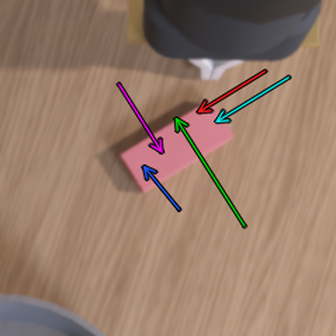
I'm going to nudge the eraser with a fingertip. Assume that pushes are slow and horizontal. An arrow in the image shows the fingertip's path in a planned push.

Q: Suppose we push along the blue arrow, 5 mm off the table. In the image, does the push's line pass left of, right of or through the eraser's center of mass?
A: Left of it

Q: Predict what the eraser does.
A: It slides, and turns clockwise by about 35° (seen from above).
